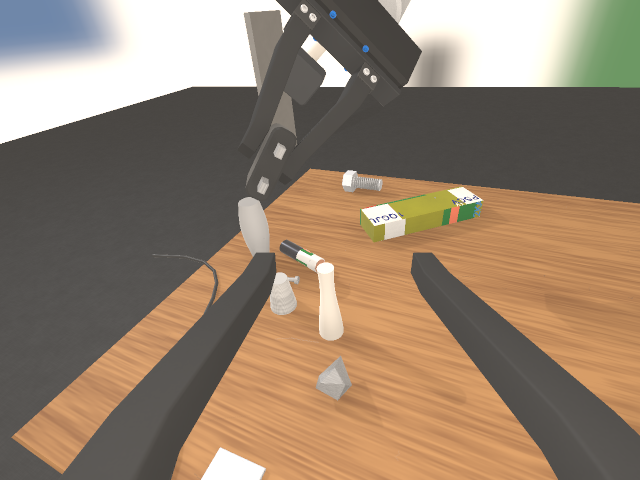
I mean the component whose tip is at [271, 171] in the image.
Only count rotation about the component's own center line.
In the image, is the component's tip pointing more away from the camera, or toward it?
Toward
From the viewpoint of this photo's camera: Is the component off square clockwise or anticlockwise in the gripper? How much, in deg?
Anticlockwise, 10 deg
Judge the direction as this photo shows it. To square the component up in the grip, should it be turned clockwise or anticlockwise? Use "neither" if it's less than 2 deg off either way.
Clockwise
